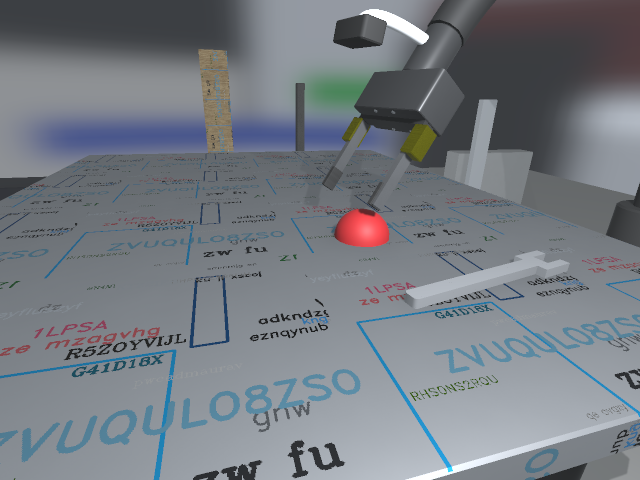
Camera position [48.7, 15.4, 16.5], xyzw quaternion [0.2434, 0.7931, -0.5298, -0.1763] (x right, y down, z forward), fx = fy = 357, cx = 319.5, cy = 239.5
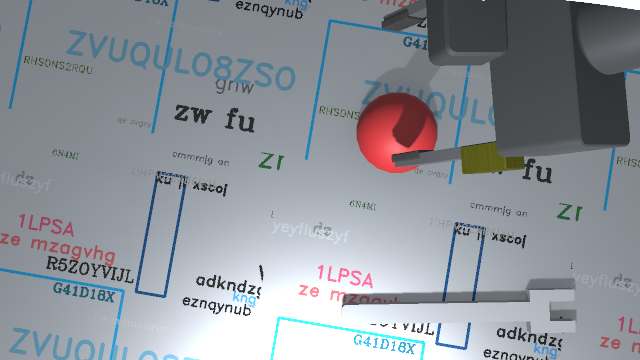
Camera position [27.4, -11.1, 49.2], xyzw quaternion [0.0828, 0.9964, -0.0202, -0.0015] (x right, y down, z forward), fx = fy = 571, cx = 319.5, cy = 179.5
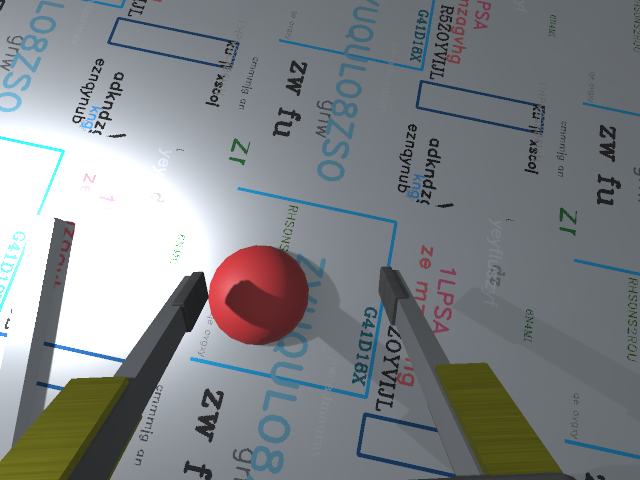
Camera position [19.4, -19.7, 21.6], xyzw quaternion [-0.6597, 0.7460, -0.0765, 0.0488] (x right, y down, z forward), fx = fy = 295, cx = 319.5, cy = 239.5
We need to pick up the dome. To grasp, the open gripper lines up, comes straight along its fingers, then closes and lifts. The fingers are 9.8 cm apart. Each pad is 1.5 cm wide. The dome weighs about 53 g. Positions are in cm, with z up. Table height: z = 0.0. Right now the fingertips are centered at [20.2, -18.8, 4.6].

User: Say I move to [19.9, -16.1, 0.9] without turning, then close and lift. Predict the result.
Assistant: It's held firmly, and lifts cleanly.

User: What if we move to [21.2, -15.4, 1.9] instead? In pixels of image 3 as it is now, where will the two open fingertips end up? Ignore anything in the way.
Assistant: [168, 276] and [317, 272]

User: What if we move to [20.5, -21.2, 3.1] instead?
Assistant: [254, 275] and [410, 270]
